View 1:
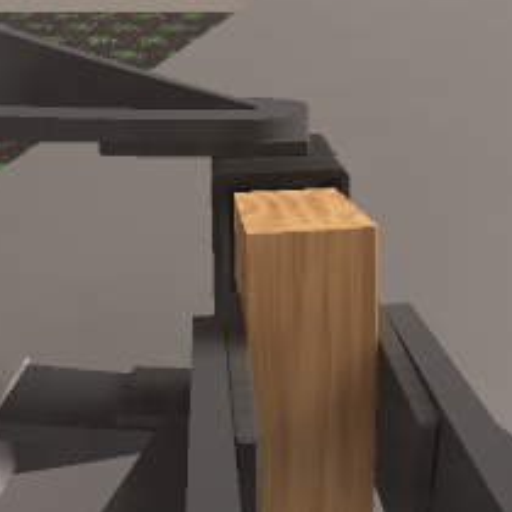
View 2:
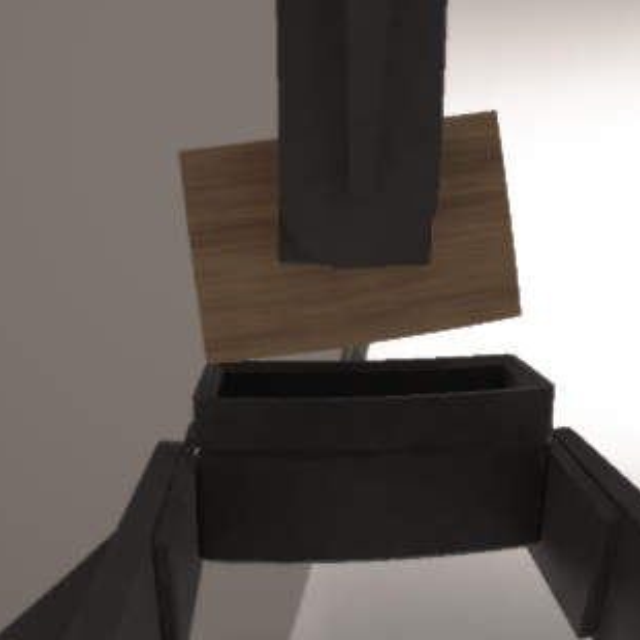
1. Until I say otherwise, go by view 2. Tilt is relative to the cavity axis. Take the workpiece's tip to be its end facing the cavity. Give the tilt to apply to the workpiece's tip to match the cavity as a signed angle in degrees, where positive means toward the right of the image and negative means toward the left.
-7°
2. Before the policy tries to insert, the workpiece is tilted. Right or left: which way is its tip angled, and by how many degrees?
Right, 7 degrees
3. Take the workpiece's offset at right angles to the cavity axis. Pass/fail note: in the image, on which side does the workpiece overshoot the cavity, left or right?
Left
